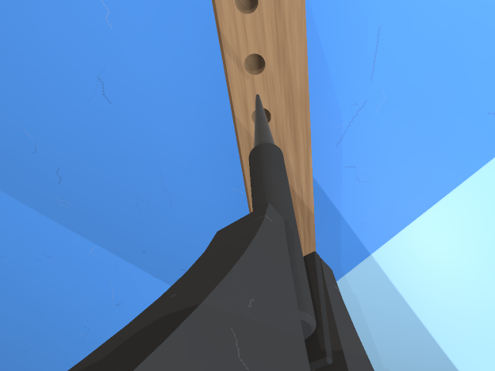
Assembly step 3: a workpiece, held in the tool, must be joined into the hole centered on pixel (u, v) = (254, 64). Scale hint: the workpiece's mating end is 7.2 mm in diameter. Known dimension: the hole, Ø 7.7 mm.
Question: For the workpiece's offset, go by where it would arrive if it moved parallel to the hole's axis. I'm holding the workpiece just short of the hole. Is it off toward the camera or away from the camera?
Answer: It's off away from the camera.
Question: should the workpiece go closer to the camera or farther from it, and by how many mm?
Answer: closer to the camera, 10 mm
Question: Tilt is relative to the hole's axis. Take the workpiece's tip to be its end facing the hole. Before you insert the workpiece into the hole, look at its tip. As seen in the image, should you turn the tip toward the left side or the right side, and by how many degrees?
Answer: The right side, 3 degrees
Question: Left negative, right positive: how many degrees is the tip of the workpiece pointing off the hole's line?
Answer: -3°
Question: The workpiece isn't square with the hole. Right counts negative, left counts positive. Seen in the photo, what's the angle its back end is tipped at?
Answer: -3°
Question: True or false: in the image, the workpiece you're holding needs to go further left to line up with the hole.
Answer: True
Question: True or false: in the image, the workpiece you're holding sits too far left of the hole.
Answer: False
